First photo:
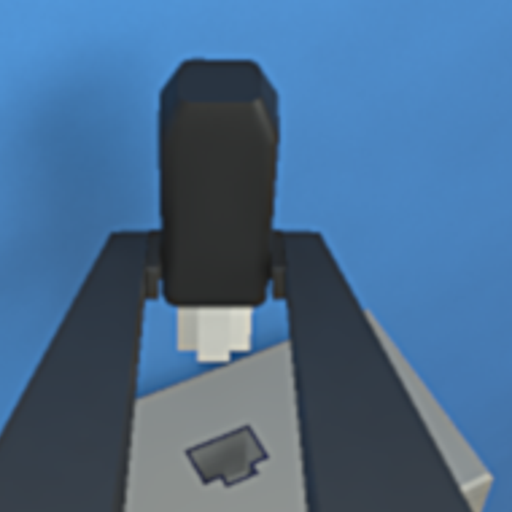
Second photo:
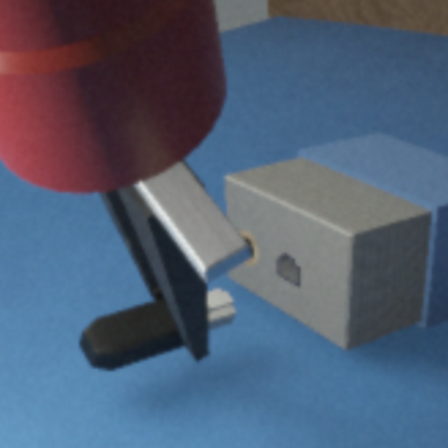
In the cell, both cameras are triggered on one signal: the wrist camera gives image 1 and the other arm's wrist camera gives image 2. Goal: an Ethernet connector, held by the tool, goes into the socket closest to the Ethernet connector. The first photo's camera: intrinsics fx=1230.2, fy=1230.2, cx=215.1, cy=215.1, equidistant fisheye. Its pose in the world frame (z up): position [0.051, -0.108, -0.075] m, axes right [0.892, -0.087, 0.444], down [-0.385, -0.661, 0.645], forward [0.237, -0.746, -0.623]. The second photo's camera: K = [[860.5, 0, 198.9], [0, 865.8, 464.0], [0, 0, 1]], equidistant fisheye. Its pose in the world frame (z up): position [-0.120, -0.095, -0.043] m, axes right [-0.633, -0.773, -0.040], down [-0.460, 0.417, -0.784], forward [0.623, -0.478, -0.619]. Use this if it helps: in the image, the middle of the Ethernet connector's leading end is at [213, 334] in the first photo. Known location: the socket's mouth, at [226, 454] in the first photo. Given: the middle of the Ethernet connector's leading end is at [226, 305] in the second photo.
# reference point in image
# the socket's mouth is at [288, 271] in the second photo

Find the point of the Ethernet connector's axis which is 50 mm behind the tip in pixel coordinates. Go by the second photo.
[104, 344]
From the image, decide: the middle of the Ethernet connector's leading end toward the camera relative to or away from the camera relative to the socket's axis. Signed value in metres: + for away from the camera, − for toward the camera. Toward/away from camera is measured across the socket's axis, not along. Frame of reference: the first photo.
+0.0050
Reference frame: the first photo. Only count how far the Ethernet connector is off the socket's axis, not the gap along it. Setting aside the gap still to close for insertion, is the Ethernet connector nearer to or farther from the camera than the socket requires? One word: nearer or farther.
farther
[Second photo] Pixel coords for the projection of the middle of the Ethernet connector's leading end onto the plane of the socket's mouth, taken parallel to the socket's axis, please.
[288, 284]
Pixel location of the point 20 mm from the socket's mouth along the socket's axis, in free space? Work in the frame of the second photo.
[245, 285]
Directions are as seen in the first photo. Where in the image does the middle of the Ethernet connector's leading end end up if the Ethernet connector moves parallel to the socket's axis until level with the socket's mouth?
[213, 431]
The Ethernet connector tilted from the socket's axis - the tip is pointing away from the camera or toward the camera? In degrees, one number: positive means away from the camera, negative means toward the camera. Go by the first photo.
+2.3
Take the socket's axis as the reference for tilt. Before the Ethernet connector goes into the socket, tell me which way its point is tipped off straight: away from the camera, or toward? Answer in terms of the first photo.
Away
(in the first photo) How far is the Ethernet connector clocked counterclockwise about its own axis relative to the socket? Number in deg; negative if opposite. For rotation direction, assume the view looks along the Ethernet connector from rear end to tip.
-26.3
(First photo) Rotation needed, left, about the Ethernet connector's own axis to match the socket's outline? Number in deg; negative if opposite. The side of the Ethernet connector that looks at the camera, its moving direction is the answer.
-26.3
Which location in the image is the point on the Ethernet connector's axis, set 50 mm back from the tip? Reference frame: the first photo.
[218, 115]
